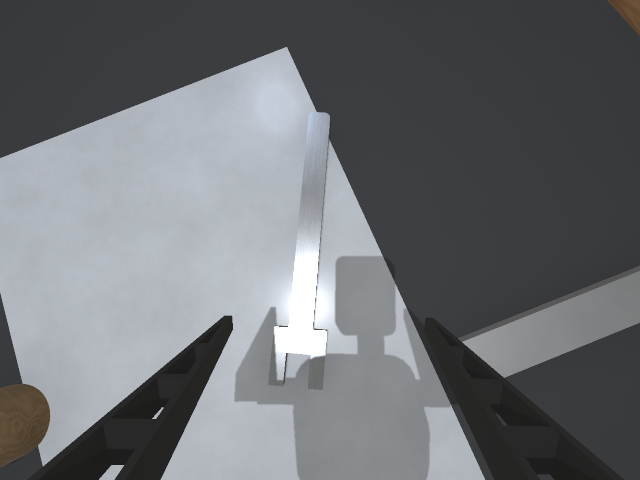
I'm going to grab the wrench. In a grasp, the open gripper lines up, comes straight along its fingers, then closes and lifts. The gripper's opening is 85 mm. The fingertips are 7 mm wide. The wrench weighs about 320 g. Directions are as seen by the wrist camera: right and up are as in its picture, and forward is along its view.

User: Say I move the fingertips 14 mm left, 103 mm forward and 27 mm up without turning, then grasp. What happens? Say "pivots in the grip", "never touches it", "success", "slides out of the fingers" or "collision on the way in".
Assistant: success
